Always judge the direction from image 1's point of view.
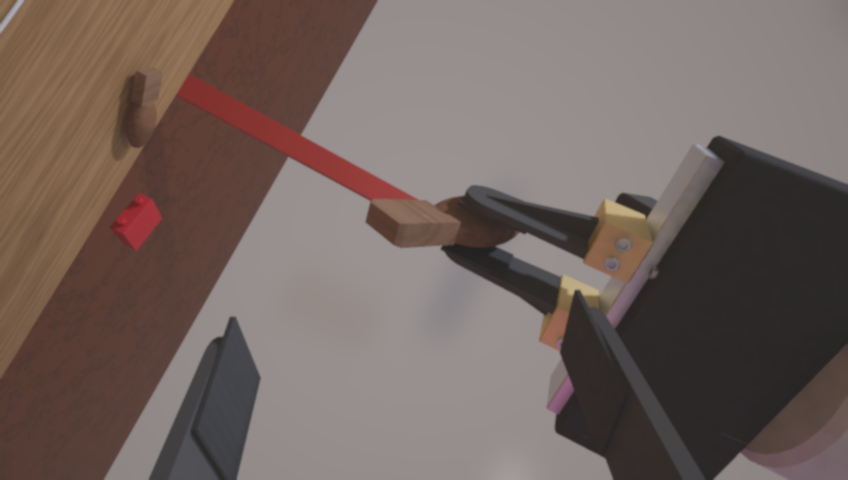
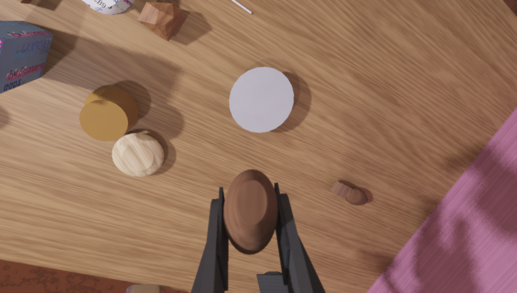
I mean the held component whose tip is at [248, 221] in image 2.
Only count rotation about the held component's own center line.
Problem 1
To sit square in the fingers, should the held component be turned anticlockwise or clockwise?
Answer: clockwise
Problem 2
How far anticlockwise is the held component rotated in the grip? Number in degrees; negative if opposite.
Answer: 6
